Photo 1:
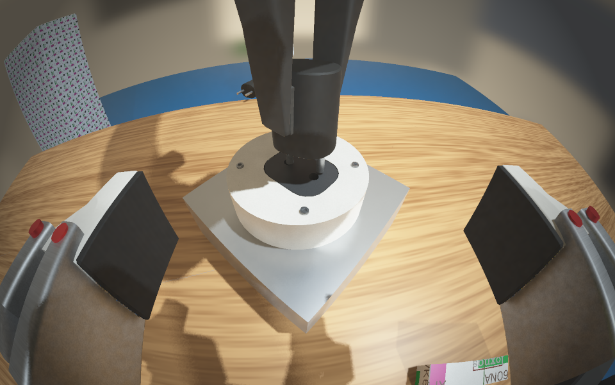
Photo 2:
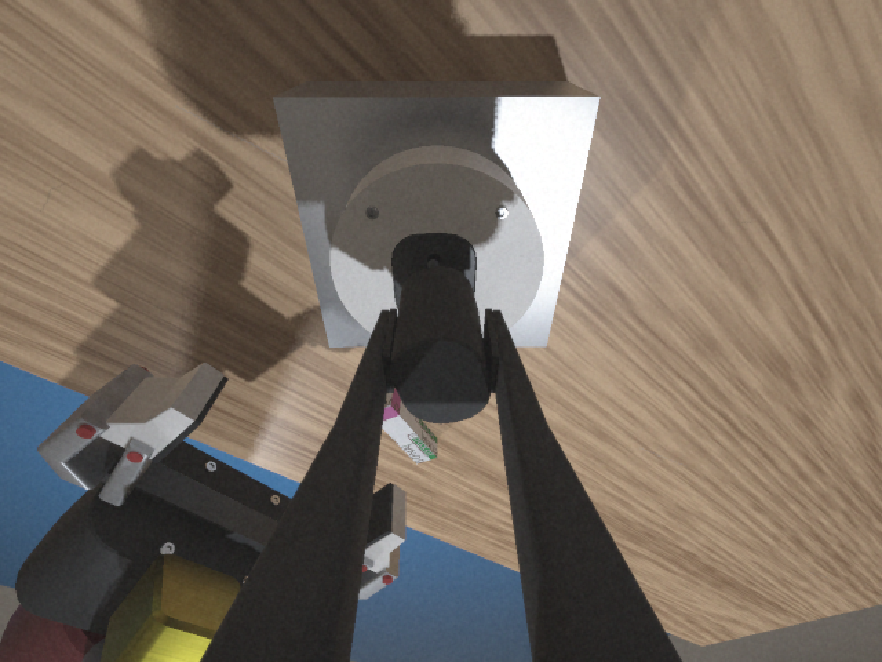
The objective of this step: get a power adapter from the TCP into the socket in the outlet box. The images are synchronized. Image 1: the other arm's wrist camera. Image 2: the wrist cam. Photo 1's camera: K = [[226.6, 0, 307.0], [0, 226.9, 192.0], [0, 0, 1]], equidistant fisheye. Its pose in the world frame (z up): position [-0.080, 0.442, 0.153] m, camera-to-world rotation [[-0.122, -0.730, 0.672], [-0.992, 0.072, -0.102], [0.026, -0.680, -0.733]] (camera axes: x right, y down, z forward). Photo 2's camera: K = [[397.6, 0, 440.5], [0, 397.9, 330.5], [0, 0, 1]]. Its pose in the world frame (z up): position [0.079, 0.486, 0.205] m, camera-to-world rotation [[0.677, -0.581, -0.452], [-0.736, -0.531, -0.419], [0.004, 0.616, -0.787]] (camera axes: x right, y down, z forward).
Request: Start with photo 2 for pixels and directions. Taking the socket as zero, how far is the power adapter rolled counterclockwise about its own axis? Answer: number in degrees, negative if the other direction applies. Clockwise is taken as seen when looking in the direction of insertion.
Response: 17
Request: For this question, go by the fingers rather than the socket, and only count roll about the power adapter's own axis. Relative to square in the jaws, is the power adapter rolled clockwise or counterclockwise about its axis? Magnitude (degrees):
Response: 17 deg counterclockwise
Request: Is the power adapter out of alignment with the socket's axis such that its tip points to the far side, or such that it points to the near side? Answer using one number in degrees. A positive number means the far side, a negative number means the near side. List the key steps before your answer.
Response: If it were straight, the power adapter would be seen about 31° from end-on
It's seen about 29° from end-on
Its back end leans 31 - 29 = 2° to the near side, so its tip points to the far side
Answer: 2
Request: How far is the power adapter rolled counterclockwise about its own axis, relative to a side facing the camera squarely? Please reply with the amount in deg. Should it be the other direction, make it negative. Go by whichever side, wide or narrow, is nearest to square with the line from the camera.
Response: 16
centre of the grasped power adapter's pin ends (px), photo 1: (304, 167)
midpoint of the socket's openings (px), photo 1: (300, 169)
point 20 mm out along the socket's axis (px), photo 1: (301, 139)
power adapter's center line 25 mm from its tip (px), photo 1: (304, 128)
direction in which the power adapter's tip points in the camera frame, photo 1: [0.00, 0.70, 0.71]
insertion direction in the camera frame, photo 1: [-0.03, 0.68, 0.73]
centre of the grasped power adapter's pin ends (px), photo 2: (440, 284)
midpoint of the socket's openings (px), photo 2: (434, 281)
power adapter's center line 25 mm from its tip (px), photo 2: (440, 319)
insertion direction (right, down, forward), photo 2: [0.00, -0.62, 0.79]
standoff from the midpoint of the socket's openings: 0.6 mm
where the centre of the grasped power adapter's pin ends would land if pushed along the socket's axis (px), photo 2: (440, 283)
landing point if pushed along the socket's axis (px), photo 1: (304, 167)
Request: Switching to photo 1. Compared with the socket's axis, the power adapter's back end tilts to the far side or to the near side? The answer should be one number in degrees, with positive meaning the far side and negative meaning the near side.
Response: 2
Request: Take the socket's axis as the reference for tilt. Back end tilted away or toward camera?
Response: away
